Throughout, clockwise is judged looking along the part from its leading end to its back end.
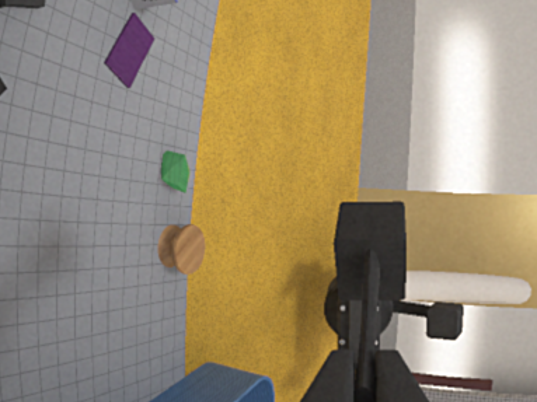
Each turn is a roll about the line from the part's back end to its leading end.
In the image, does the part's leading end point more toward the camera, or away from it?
Away
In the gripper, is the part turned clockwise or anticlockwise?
Clockwise
